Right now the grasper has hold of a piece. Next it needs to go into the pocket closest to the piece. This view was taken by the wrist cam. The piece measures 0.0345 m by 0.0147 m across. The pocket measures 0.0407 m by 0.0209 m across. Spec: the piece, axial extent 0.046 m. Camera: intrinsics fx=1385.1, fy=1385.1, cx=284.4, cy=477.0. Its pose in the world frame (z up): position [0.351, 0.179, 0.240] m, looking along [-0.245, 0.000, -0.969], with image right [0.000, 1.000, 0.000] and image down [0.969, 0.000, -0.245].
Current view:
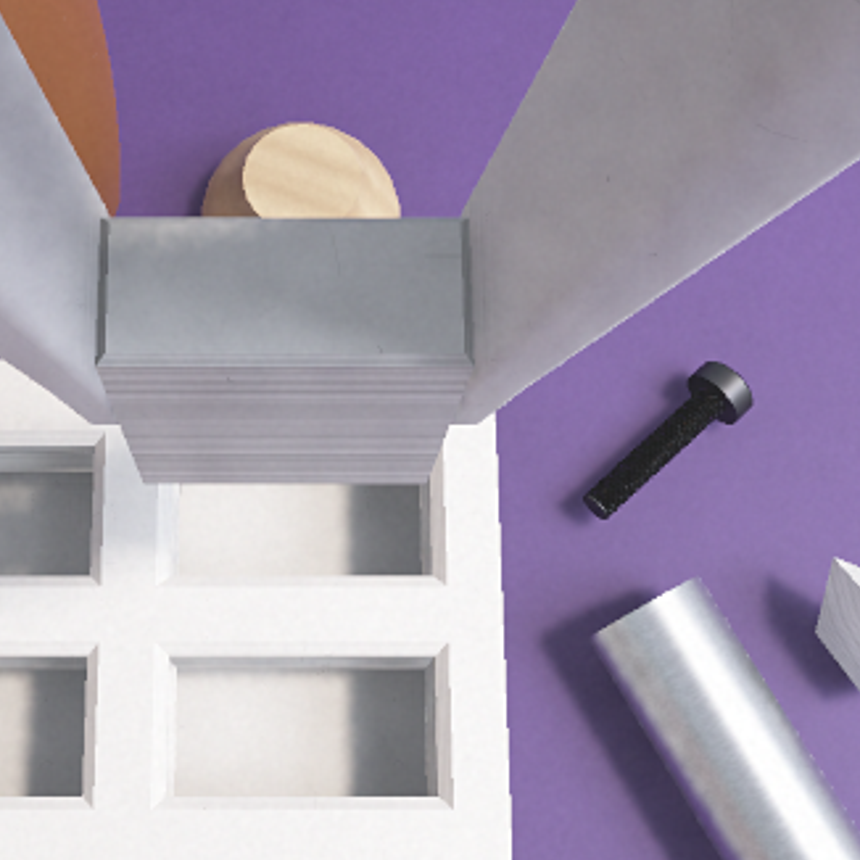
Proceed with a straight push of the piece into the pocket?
Not yet. Shift the piece 2.5 mm to the right. Then guide it straight in.

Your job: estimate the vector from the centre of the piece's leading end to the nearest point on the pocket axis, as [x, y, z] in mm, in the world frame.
[-0.2, 2.5, 0.0]

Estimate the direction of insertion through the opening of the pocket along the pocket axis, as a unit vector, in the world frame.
[0.00, 0.00, -1.00]

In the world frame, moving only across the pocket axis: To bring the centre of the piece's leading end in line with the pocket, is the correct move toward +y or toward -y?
+y
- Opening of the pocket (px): x=301, y=507
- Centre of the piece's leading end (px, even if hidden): x=285, y=428
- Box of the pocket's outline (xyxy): [168, 442, 434, 573]
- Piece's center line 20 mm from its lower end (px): x=284, y=377
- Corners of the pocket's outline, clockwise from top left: x=171, y=442, x=430, y=442, x=434, y=573, x=168, y=573
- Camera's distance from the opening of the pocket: 21.5 cm
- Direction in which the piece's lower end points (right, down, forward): [0.00, 0.24, 0.97]
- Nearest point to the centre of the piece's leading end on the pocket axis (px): x=305, y=426
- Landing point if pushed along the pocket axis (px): x=285, y=508
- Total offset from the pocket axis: 2.5 mm
